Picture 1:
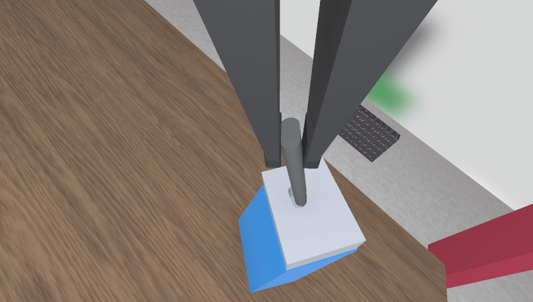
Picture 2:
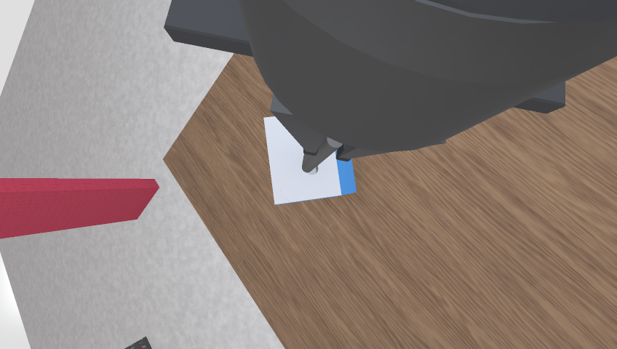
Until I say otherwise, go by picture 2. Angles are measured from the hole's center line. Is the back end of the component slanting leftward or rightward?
It slants rightward.
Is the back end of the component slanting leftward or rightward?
It slants rightward.
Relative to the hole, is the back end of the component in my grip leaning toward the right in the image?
Yes
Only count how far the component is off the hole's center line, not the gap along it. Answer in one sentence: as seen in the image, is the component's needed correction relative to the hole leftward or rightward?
Its needed correction is rightward.
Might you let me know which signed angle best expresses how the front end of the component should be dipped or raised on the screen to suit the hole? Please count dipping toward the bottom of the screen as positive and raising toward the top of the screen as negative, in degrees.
-4°
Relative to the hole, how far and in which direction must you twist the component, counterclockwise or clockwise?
Twist it 18° counterclockwise.
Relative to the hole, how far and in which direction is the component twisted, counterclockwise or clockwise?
It's twisted 18° clockwise.
